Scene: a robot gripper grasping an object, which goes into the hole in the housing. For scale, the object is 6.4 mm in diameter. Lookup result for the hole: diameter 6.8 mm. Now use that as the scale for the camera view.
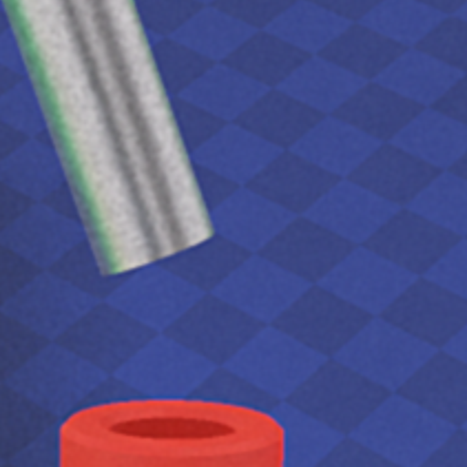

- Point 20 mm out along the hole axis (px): (180, 31)
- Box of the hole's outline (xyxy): [107, 409, 236, 437]
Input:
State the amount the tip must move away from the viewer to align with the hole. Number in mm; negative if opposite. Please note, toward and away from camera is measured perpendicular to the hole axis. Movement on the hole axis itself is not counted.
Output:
-3
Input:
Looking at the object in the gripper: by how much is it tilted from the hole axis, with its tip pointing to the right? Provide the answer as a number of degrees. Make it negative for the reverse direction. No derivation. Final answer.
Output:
21
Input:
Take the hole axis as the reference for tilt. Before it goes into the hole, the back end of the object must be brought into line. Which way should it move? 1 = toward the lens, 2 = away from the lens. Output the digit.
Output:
1
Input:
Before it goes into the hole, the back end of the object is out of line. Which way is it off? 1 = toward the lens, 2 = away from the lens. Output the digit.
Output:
2
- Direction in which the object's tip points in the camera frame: [0.35, 0.91, 0.21]
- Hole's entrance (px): (172, 422)
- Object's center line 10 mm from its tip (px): (93, 71)
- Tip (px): (158, 253)
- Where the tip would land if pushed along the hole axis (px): (155, 409)
